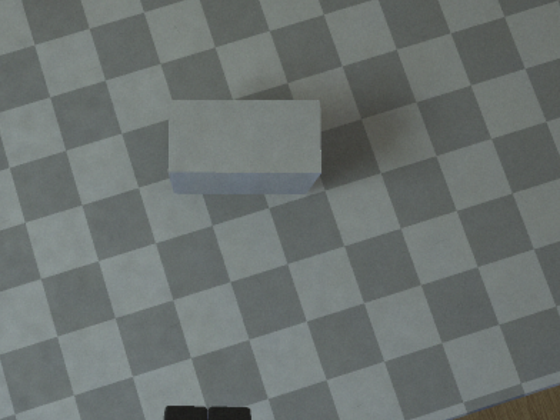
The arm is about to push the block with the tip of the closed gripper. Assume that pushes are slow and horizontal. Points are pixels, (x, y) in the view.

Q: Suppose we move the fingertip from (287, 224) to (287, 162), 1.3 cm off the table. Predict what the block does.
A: It slides, and turns counterclockwise by about 20° (seen from above).

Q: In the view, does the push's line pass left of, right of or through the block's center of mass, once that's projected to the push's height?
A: Right of it

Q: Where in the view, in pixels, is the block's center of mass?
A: (242, 150)

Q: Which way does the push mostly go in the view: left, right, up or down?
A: up
